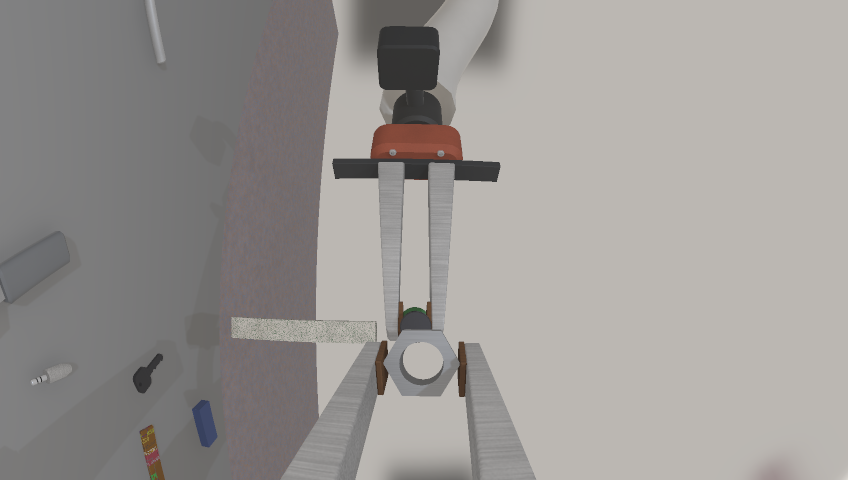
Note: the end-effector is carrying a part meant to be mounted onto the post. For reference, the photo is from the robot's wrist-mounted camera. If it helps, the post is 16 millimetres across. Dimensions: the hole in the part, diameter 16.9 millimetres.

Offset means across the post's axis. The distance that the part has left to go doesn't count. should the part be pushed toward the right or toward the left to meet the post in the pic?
toward the left
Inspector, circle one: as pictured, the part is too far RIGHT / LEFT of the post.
Right
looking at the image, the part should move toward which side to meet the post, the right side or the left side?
the left side
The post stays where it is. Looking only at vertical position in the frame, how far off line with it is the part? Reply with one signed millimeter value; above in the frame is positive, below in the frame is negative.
-12.5 mm
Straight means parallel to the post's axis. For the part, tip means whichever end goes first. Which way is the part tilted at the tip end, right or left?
Right
